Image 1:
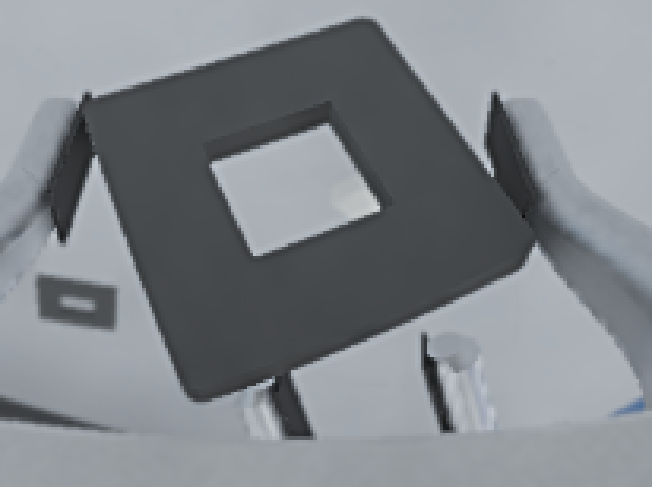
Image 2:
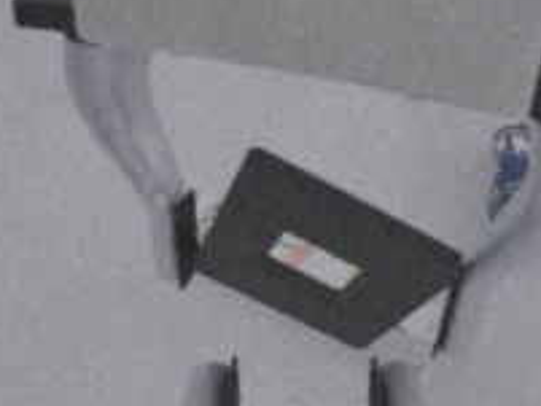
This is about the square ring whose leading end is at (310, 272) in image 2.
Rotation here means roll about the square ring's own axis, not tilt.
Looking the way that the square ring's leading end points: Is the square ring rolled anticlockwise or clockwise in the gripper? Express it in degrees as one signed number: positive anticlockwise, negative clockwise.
24
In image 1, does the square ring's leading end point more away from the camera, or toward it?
Away
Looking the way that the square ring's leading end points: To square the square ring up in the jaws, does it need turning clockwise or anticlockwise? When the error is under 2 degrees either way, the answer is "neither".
Clockwise
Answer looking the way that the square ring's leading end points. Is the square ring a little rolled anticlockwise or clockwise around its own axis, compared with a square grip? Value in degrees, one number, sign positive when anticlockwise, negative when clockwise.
24
